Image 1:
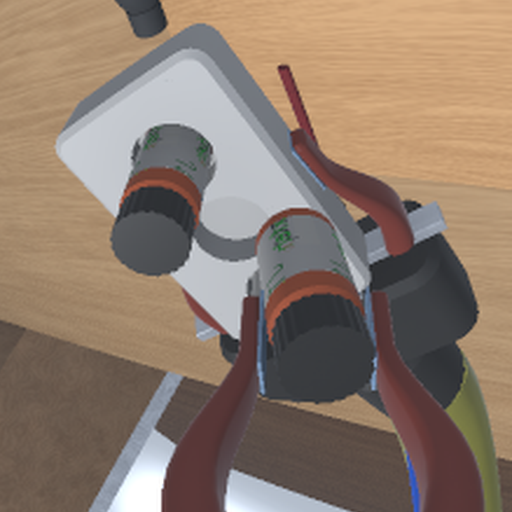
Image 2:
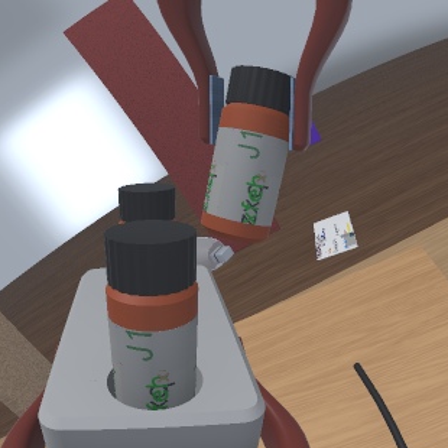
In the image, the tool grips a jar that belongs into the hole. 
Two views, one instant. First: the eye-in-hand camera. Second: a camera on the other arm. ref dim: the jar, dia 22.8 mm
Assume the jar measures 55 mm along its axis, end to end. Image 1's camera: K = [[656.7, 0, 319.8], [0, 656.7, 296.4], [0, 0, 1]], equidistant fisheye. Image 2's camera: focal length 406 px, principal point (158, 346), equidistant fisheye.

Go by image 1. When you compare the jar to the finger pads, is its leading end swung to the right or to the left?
left
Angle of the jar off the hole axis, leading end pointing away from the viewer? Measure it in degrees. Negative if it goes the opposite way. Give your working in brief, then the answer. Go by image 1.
If it were straight, the jar would be seen about 38° from end-on
It's seen about 30° from end-on
Its rear end leans 38 - 30 = 8° toward the viewer, so its leading end points away from the viewer
Answer: 8
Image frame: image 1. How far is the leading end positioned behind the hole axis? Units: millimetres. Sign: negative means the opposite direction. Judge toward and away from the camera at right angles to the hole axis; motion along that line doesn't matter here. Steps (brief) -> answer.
Image 1: leading end at (295, 240), hole at (232, 230)
Image 2: leading end at (233, 235), hole at (151, 324)
Let g be the gap along the axis, d the offset away from image 1's camera, and s the offset to the right in image 1
s ≈ 19.5 mm
In image 1 it looks 0.8 mm out along the axis: 0.6 g + 0.79 d - 0.06 s = 0.8
In image 2 it looks 28.8 mm out along the axis: 0.88 g - 0.39 d - 0.28 s = 28.8
Solving: g = 30.0 mm, d = -20.3 mm
Answer: -20.3
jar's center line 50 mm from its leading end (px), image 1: (324, 352)
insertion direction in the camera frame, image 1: [-0.03, -0.68, 0.73]
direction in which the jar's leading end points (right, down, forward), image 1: [-0.15, -0.56, 0.82]
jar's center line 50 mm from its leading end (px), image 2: (262, 88)
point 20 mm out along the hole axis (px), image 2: (150, 270)
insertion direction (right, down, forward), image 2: [0.02, 0.85, 0.53]
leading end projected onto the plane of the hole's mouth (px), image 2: (228, 315)
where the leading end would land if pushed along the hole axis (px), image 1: (295, 182)
